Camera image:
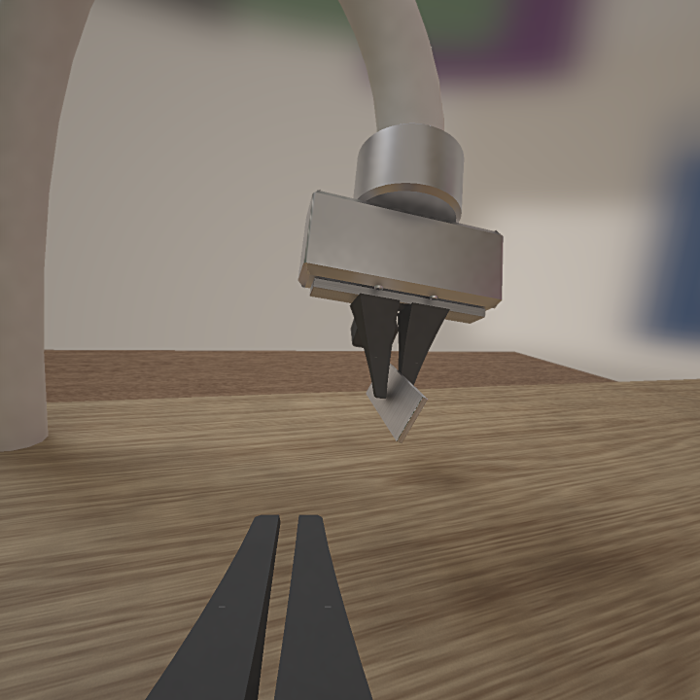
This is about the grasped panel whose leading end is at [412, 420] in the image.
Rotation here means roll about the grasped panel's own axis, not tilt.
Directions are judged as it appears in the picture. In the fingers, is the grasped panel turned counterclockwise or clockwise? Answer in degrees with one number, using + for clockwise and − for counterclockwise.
18
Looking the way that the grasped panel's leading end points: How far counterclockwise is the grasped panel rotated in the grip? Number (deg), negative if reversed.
18
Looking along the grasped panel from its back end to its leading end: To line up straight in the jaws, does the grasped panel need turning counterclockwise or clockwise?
Clockwise
